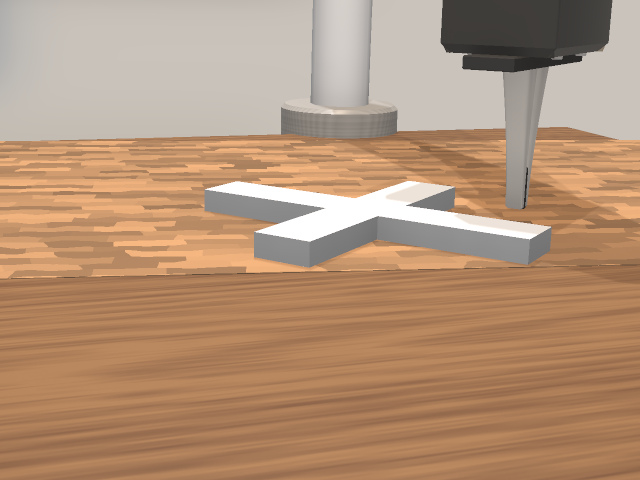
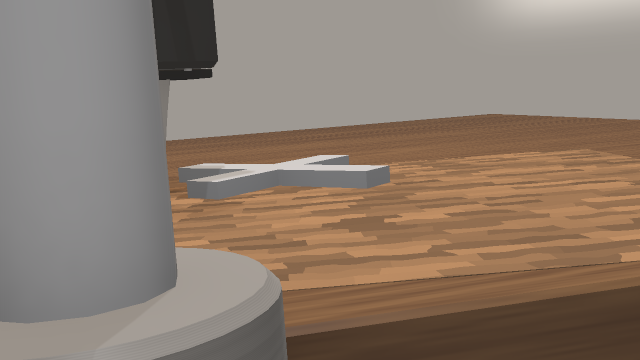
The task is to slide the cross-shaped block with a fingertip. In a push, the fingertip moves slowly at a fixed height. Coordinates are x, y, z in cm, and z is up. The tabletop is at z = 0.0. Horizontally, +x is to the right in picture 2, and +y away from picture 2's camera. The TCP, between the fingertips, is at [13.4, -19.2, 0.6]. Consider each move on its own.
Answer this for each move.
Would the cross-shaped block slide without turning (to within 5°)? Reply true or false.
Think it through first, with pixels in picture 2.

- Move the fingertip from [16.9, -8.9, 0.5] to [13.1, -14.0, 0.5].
Center of mass: [275, 174]
Path: [231, 165] to [169, 177]
Looking along the push, its line passes 8.1 cm right of the center of mass.
Pushing on the right turns it counterclockwise.
Answer: false

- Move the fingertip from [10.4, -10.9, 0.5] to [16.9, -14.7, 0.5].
Center of mass: [275, 174]
Path: [143, 174] to [221, 175]
The line of the push goes through the center of mass.
That leaves almost no lever to turn it.
Answer: true
